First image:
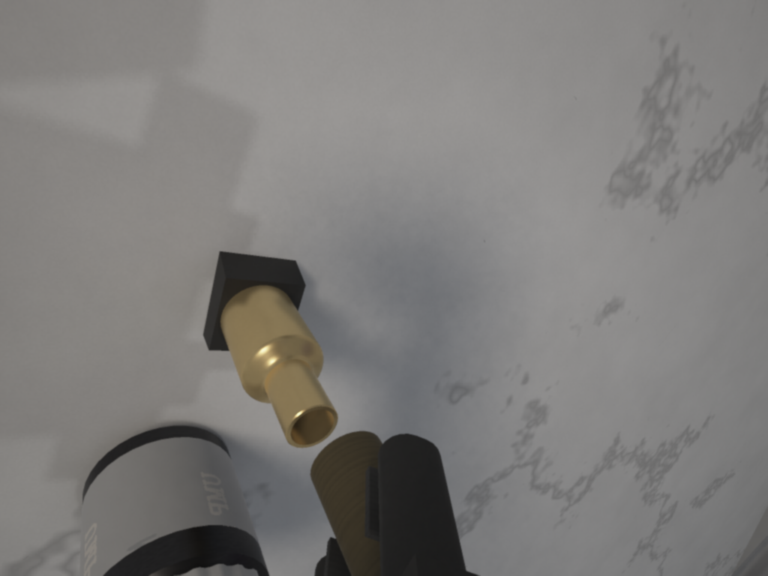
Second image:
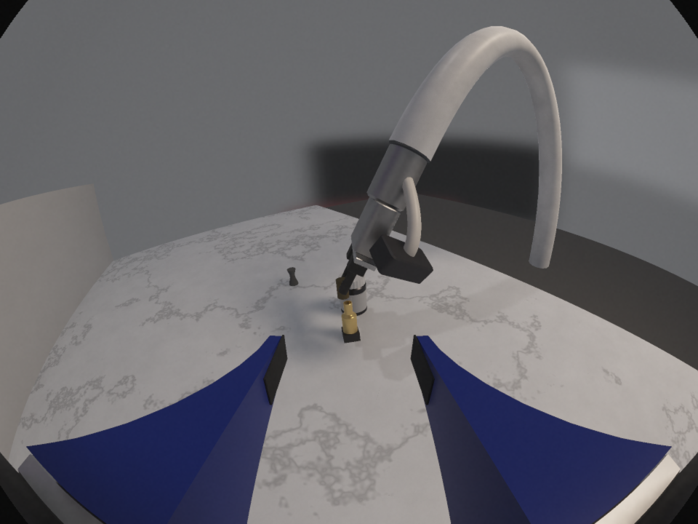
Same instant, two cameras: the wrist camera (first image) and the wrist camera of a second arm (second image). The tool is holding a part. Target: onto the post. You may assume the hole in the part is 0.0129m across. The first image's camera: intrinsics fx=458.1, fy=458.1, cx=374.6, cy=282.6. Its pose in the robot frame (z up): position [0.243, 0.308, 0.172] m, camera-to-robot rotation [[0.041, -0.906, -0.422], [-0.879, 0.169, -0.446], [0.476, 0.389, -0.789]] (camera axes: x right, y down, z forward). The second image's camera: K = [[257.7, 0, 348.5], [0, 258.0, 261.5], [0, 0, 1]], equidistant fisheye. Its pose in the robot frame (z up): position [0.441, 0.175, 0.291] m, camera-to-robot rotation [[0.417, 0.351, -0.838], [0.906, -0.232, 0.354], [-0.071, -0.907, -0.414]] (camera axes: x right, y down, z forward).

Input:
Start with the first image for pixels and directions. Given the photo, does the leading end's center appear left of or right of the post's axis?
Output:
right
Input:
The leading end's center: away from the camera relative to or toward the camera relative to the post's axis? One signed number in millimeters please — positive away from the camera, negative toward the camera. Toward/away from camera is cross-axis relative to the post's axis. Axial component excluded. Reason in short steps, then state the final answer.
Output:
The first image: leading end at [346, 459], post at [312, 427]
The second image: leading end at [343, 297], post at [347, 302]
Let g be the gap along the axis, d the offset away from the first image's camera, and s the offset to the right in the first image
s ≈ 3.0 mm
In the first image it looks 8.8 mm out along the axis: 0.77 g + 0.64 d - 0.01 s = 8.8
In the second image it looks -4.8 mm across the axis (right is positive): -0.66 d - 0.75 s = -4.8
Solving: g = 8.3 mm, d = 3.9 mm
=> 3.9
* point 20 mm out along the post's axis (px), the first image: [352, 506]
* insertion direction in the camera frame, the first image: [-0.45, -0.46, 0.76]
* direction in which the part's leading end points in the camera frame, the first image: [-0.44, -0.47, 0.76]
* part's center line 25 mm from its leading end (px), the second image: [341, 279]
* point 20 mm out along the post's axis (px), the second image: [346, 289]
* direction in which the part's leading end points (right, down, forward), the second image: [0.08, 0.94, 0.33]
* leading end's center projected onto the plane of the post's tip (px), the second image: [344, 302]
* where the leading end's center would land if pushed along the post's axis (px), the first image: [330, 430]
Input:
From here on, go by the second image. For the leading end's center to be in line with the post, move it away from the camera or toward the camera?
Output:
toward
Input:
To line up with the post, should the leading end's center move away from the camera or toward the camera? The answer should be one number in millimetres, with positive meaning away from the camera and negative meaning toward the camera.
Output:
-0.9
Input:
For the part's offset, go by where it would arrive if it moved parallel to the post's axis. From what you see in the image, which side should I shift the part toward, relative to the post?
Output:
The right
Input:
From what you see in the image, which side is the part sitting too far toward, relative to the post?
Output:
The left
